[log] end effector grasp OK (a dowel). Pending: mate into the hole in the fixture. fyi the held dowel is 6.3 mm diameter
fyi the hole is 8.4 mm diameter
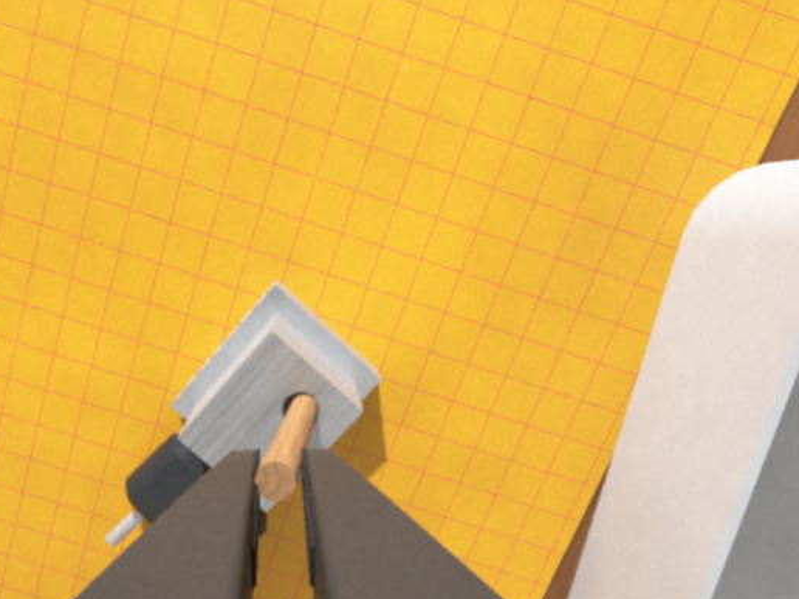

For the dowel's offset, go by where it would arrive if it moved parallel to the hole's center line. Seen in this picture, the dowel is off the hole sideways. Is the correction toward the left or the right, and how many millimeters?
Toward the left, 0.9 mm

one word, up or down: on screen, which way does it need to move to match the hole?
down

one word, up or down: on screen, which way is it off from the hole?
up

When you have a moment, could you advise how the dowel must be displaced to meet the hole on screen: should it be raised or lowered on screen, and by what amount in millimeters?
Lowered, 0.7 mm

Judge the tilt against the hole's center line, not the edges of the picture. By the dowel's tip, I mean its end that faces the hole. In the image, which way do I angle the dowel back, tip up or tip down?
Tip up

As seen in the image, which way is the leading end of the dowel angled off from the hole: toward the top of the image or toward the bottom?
bottom

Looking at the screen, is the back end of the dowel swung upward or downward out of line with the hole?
upward

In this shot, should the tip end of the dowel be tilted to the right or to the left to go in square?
It should be tilted to the left.

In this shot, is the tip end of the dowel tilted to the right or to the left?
It's tilted to the right.

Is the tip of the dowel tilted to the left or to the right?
The tip is tilted to the right.
